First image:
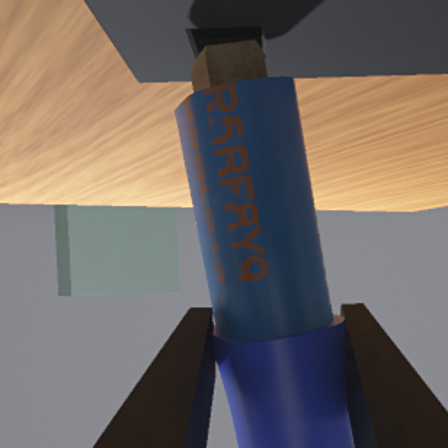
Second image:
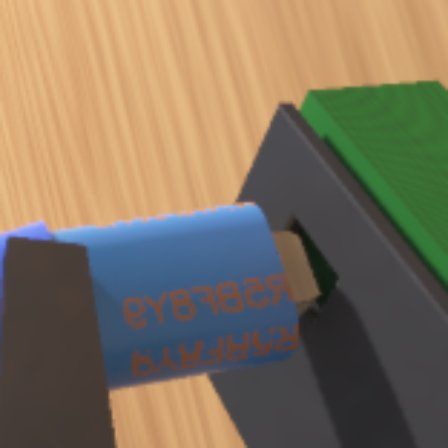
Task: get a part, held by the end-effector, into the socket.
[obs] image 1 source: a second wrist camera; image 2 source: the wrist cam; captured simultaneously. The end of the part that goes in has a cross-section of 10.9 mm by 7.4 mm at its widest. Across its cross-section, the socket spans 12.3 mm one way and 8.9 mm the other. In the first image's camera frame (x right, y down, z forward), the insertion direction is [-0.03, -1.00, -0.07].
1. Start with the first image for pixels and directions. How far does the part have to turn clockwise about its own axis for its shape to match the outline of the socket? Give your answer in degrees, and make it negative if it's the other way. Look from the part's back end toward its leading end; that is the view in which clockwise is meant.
-15
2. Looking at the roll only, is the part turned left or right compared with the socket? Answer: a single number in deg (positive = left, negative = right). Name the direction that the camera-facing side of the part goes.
-15
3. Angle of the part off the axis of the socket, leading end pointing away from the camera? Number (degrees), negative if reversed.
-6
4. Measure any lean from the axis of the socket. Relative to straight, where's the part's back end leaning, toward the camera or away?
It's leaning away from the camera.
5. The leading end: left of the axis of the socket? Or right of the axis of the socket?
left
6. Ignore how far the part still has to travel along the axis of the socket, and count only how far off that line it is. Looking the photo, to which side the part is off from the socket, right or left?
Left
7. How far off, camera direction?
2 mm too close to the camera.
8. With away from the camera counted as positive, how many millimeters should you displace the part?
2 mm
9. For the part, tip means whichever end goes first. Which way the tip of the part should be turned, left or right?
It should be turned to the right.
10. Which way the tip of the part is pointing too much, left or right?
It points too much to the left.
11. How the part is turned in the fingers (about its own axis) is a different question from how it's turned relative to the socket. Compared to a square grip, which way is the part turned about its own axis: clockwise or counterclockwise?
clockwise
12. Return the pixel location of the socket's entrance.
(228, 43)
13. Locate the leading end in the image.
(223, 51)
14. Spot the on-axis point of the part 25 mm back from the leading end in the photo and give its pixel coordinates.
(257, 242)
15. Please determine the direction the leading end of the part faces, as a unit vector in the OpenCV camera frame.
[-0.17, -0.97, -0.18]
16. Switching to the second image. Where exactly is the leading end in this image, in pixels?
(301, 274)
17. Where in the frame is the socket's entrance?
(301, 268)
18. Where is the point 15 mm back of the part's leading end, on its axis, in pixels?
(202, 290)
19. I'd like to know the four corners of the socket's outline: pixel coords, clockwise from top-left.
(292, 217), (336, 278), (311, 319), (270, 259)
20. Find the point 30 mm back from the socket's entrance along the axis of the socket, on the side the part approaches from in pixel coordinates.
(117, 297)
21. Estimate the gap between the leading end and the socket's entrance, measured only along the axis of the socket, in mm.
1
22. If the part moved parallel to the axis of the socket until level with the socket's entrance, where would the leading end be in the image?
(309, 273)
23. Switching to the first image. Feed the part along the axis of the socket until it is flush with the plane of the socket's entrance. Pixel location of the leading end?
(222, 40)
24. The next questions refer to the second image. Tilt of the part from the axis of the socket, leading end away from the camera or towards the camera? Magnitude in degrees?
10° towards
